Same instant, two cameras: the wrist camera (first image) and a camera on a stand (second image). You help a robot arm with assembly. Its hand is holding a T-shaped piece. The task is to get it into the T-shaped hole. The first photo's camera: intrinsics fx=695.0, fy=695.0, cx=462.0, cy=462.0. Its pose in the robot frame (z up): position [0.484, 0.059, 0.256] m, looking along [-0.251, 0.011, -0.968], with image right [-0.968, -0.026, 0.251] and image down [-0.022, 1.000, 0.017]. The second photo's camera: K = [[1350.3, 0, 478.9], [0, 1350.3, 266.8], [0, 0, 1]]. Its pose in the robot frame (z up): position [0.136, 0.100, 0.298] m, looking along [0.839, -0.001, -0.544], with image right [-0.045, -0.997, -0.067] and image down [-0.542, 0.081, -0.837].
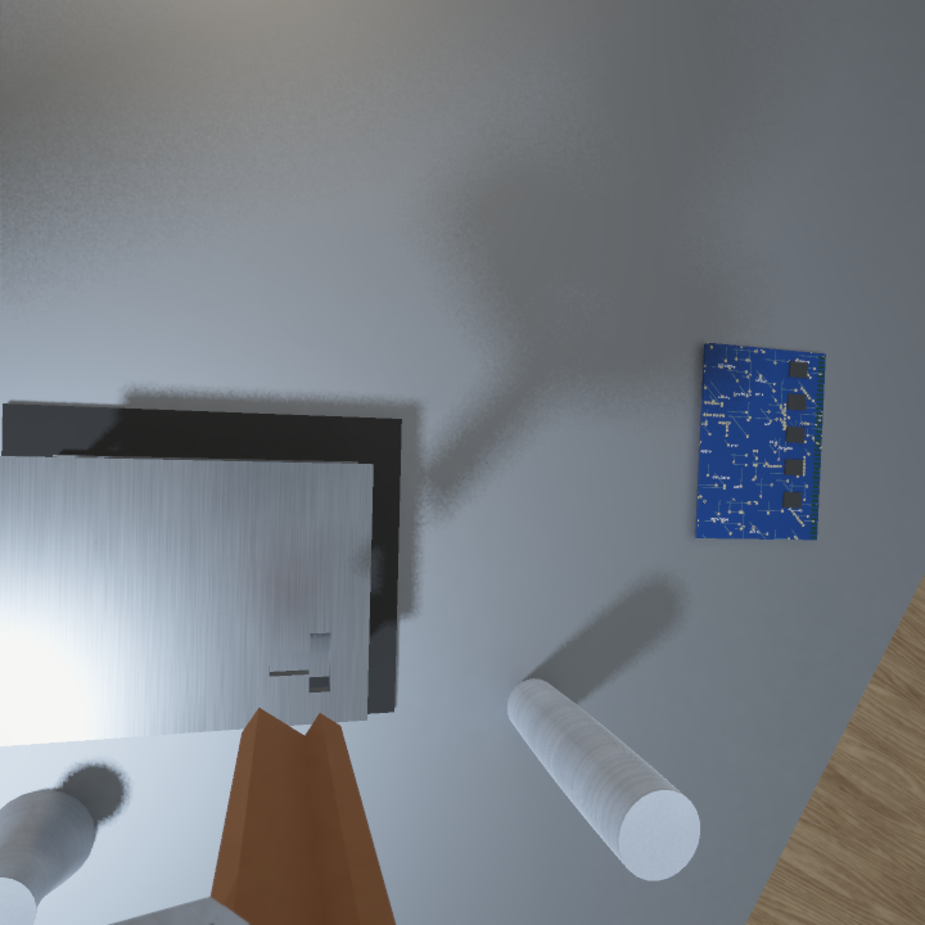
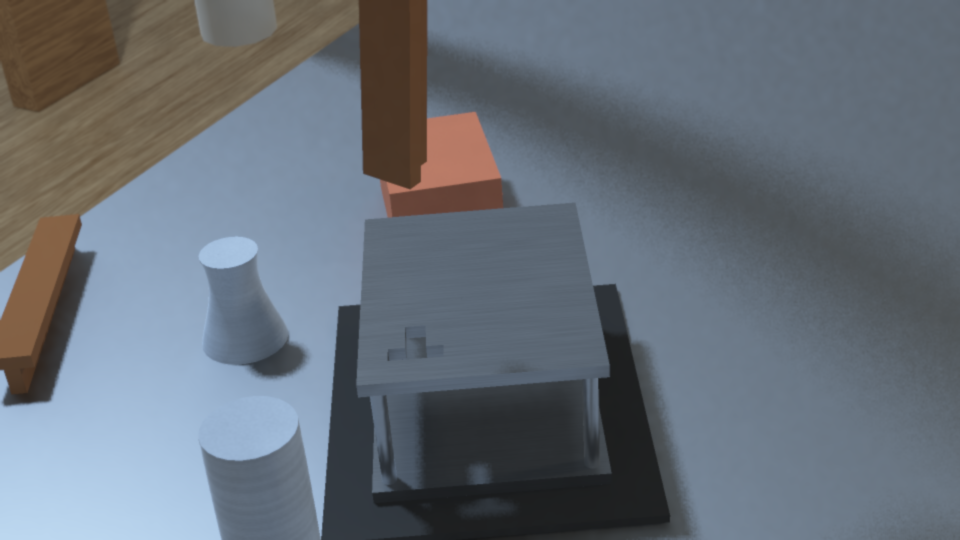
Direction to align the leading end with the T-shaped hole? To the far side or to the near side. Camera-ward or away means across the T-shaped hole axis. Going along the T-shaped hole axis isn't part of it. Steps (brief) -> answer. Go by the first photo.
The first photo: leading end at (284, 740), T-shaped hole at (300, 663)
The second photo: leading end at (402, 170), T-shaped hole at (415, 342)
Let g be the gap along the axis, d the offset away from the first photo's camera, and s the offset to the right in the first photo
s ≈ -4.6 mm
In the first photo it looks 14.8 mm out along the axis: 0.29 g + 0.96 d + 0.04 s = 14.8
In the second photo it looks 50.2 mm out along the axis: 0.81 g - 0.59 s = 50.2
Solving: g = 58.6 mm, d = -2.1 mm
Final answer: Far side

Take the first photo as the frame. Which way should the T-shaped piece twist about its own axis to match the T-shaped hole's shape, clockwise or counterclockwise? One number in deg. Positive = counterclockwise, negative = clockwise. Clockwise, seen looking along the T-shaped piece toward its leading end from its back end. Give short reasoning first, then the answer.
Across its leading end, its midline runs from (250, 719) to (317, 761)
Matched to the T-shaped hole, that would run from (242, 743) to (325, 737)
So it's rolled about 34° clockwise
Final answer: 34

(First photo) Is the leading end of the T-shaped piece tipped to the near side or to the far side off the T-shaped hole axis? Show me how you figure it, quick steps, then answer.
If it were straight, the T-shaped piece would be seen about 22° from end-on
It's seen about 17° from end-on
Its back end leans 22 - 17 = 5° to the near side, so its leading end points to the far side
Final answer: Far side
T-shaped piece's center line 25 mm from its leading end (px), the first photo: (284, 786)
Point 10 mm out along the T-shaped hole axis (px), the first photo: (301, 674)
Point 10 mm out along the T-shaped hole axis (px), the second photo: (412, 315)
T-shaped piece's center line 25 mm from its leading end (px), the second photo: (402, 91)
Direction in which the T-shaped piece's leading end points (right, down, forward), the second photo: [-0.02, 0.84, 0.54]
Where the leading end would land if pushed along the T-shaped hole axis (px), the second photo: (420, 332)
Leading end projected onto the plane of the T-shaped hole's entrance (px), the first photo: (283, 658)

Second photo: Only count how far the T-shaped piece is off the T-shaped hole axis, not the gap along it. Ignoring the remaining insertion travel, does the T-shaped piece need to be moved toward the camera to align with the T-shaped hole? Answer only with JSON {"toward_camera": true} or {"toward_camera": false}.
{"toward_camera": true}

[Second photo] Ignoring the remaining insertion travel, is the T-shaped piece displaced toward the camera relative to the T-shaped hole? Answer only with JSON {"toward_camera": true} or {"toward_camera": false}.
{"toward_camera": false}
